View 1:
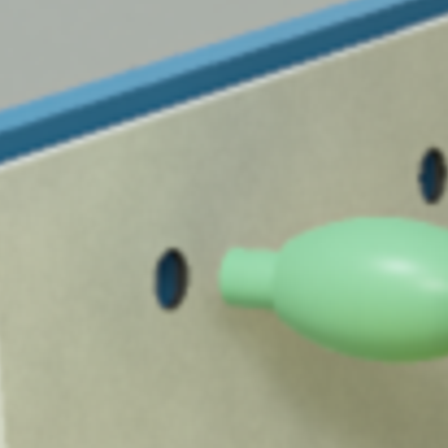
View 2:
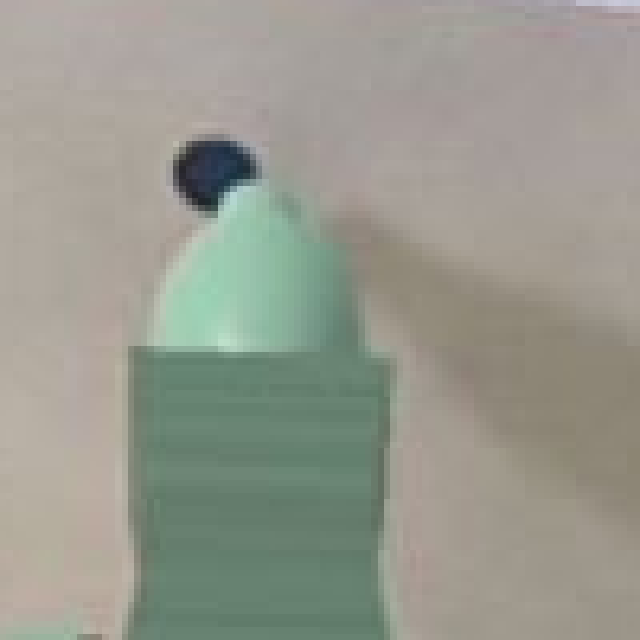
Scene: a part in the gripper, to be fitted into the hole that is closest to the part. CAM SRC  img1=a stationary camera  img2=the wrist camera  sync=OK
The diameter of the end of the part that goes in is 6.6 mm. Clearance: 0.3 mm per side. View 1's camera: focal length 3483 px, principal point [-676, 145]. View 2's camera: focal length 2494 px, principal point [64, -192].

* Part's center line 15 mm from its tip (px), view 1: [360, 287]
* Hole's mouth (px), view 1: [171, 279]
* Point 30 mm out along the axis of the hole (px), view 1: [416, 297]
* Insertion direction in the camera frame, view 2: [0.19, -0.33, 0.92]
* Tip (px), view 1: [231, 277]
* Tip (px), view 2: [259, 215]
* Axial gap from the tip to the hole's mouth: 5.1 mm
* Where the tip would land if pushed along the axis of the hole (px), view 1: [192, 274]

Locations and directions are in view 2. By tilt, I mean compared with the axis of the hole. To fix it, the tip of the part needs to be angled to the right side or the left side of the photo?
It needs to be angled to the right side.

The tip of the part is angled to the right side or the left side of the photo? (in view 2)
It is angled to the left side.
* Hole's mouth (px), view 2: [215, 176]
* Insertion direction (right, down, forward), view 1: [-0.70, -0.04, 0.72]

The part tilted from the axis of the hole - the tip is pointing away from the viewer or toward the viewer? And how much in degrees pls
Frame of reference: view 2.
1° toward
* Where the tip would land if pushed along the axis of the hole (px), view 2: [266, 185]
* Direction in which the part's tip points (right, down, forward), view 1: [-0.78, -0.05, 0.62]
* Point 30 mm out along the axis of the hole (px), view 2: [158, 371]
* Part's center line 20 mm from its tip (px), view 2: [258, 358]
